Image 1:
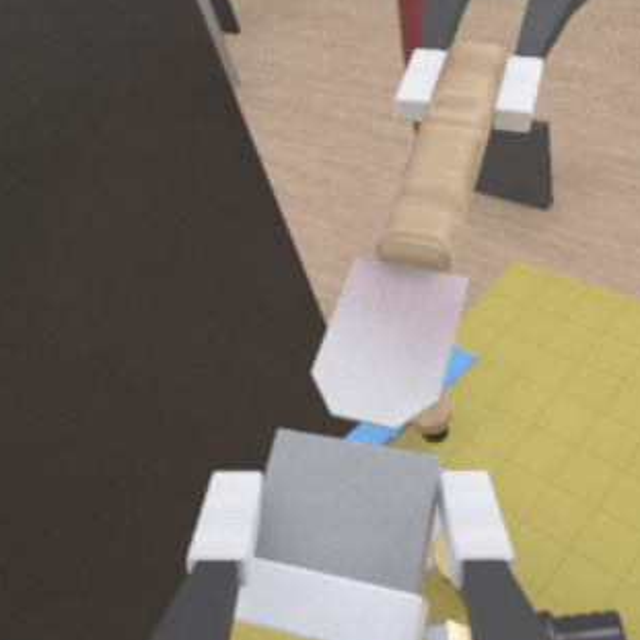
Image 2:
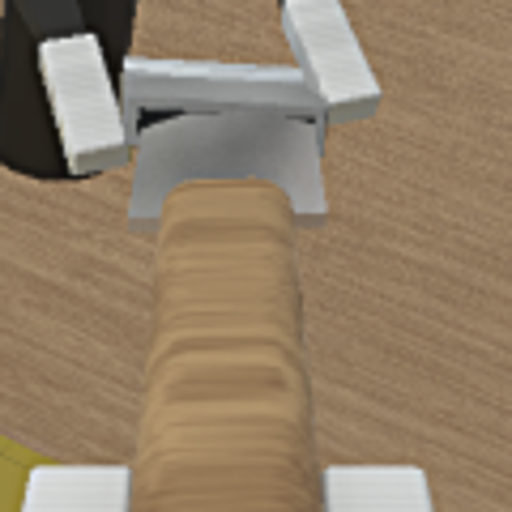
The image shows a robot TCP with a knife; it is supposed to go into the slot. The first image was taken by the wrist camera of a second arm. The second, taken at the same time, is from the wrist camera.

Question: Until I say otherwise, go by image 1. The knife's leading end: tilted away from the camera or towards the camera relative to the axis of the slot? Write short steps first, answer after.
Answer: Leading end at (363, 421)
50 mm back along its center line: (419, 243)
If it were straight, that would be at (409, 215)
The difference has a component of 21.4 px away from the camera
At about 2.29 px/mm, that's 21.4 / 2.29 = 9.3 mm
Its tail end leans asin(9.3 / 50) = 11° that way, so its leading end points towards the camera
Final answer: towards
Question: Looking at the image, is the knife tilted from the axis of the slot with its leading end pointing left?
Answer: yes
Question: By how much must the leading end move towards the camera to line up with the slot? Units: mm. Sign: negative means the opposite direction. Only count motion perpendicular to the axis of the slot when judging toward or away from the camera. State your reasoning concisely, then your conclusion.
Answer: Leading end at (363, 421), slot at (360, 447)
Gap along the axis ≈ 4.7 mm
Pushed straight in, it lands at (358, 444)
Its miss has a component of 3.0 px towards the camera
Scale that way ≈ 1.17 px/mm
Offset = 3.0 / 1.17 = 2.6 mm
Final answer: -2.6
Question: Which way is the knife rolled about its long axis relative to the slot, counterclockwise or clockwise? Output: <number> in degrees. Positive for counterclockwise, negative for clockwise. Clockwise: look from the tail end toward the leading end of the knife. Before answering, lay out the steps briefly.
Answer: Across its leading end, its midline runs from (331, 414) to (395, 429)
Matched to the slot, that would run from (332, 416) to (394, 427)
So it's rolled about 6° counterclockwise
Final answer: 6
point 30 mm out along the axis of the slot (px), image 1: (389, 316)
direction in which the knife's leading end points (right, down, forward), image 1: [-0.29, 0.80, -0.53]
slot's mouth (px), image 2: (226, 126)
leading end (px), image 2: (227, 115)
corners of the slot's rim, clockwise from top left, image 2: (138, 107), (315, 117), (313, 144), (136, 134)
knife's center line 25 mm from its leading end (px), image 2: (227, 176)
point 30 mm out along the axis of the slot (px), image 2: (233, 161)
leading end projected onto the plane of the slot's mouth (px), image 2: (226, 110)
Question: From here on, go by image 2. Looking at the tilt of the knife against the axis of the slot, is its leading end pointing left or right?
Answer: right
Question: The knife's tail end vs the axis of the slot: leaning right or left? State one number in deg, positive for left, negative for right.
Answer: 2
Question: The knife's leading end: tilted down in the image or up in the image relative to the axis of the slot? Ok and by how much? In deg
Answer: 11° up
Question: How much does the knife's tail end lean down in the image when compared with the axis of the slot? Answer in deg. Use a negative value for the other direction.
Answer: 11
